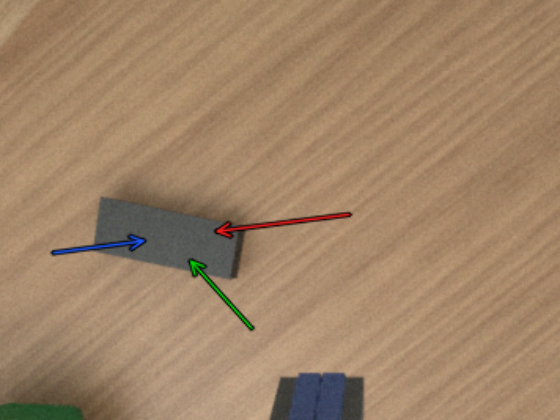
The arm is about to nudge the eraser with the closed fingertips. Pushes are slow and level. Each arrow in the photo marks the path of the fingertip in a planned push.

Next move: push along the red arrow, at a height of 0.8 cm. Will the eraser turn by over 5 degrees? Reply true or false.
false
